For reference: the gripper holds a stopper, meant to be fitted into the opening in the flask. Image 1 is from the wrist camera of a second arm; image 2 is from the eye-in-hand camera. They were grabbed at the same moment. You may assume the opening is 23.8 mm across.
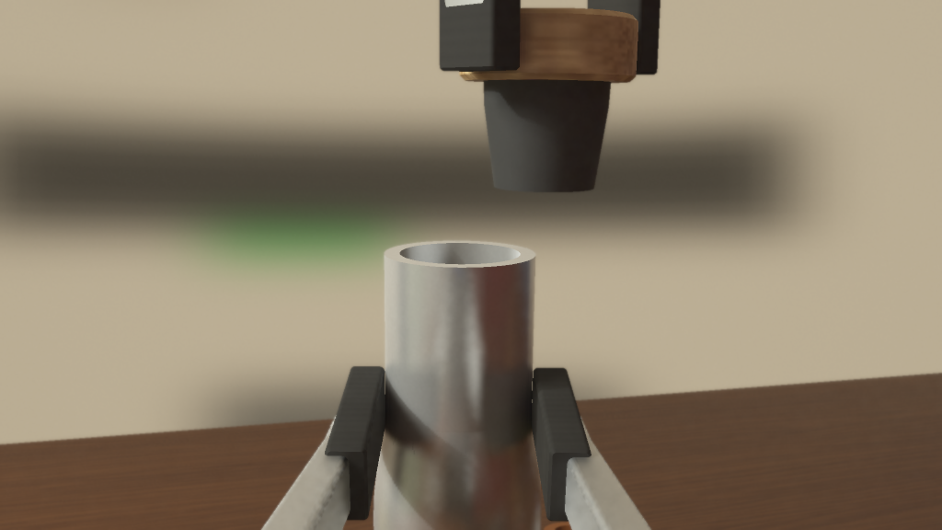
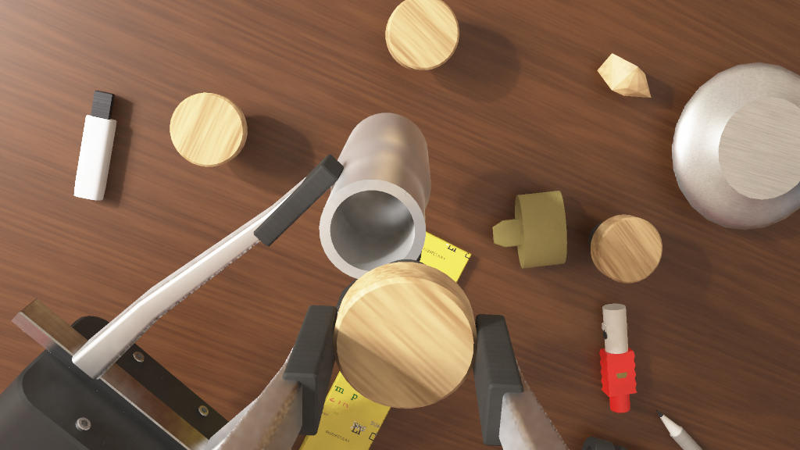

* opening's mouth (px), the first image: [460, 252]
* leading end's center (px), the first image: [543, 187]
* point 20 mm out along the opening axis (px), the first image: [460, 150]
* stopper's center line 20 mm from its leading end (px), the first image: [546, 80]
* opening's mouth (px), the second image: [372, 231]
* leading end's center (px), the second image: [406, 292]
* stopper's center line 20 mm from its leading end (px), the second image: [405, 324]
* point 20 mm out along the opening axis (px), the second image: [368, 255]
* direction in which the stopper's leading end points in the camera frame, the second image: [0.02, -0.29, 0.96]
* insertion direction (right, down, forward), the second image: [0.02, -0.29, 0.96]
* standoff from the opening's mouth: 13 mm
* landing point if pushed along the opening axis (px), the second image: [406, 274]
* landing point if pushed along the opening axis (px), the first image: [541, 255]
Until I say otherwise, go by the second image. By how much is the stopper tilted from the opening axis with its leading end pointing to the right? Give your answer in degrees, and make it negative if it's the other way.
0
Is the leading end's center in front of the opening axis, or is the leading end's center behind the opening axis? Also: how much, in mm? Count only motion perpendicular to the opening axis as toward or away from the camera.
12 mm behind
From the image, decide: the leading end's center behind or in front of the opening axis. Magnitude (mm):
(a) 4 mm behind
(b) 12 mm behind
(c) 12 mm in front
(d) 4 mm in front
b
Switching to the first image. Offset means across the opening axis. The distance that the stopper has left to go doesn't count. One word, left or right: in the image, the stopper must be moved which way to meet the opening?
left
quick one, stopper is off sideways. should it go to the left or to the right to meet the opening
to the left
